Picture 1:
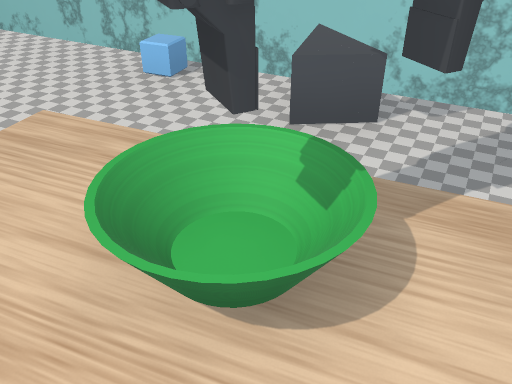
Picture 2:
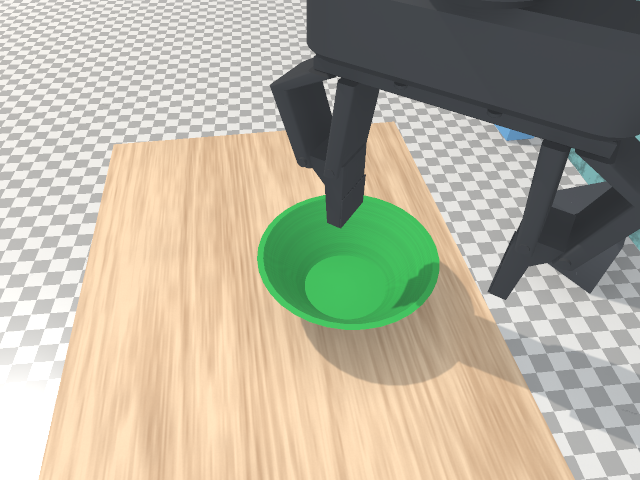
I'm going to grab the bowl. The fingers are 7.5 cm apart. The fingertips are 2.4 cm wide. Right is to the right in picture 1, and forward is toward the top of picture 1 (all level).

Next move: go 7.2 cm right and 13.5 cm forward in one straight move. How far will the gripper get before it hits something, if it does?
All the way
